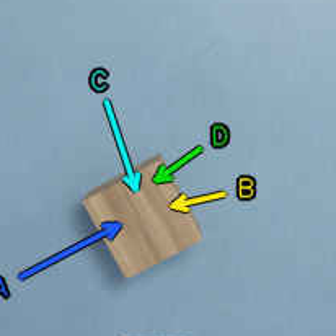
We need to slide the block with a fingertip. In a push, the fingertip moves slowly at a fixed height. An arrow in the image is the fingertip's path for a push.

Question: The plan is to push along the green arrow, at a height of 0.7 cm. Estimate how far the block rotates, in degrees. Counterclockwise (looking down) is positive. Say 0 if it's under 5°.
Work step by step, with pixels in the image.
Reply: The push goes from (200, 148) to (156, 180).
In the image, it goes mostly left.
The center of mass is at (143, 214).
The push's line passes above the center of mass.
Pushing left, above the center of mass, turns it counterclockwise.
Answer: 19
